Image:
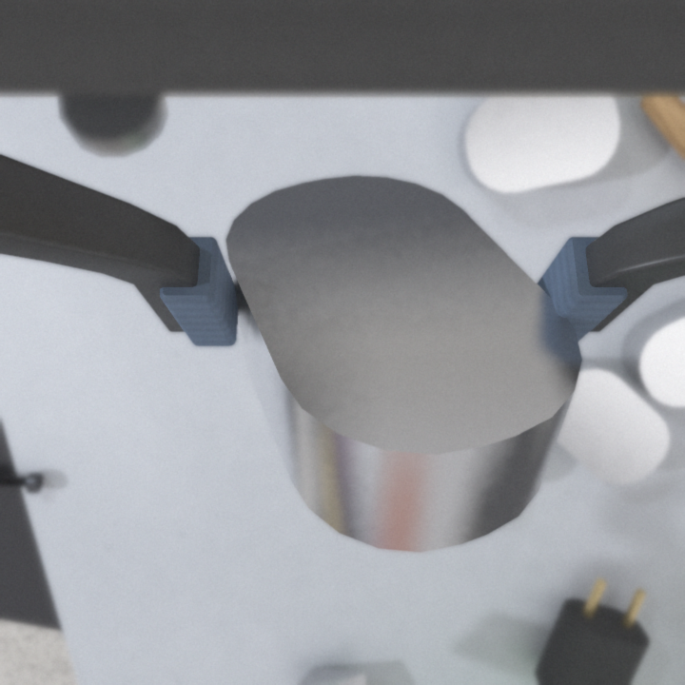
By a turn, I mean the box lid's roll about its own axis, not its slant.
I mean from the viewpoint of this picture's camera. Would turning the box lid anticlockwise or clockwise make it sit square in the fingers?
clockwise
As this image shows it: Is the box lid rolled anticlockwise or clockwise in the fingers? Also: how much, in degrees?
21° anticlockwise
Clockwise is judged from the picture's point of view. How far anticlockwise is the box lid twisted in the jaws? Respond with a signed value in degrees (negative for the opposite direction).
+21
